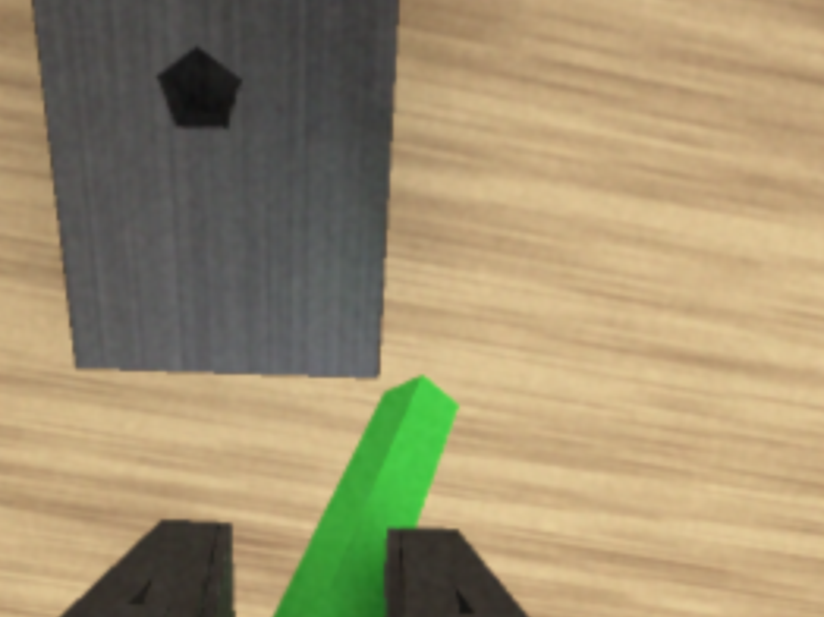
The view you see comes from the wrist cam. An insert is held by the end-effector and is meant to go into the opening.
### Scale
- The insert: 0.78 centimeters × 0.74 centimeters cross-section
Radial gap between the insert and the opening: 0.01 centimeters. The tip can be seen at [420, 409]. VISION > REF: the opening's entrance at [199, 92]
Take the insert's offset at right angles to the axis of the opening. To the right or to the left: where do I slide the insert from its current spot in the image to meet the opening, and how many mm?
To the left, 25 mm

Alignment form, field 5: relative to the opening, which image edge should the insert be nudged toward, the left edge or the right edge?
Left edge

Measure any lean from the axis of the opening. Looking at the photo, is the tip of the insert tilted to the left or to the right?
To the right.

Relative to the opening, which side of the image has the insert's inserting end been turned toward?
Right

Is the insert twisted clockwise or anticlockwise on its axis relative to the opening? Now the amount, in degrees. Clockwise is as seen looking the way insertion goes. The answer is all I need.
0°

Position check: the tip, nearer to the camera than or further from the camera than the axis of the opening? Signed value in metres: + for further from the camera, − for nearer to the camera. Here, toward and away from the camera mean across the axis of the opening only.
0.025

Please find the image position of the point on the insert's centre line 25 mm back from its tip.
[353, 568]

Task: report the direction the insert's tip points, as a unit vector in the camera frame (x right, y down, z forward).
[0.26, -0.47, 0.84]

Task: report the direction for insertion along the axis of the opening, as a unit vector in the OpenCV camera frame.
[0.00, -0.49, 0.87]

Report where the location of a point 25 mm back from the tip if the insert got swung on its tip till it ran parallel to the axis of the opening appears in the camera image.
[436, 576]

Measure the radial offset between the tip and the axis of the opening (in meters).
0.036 m
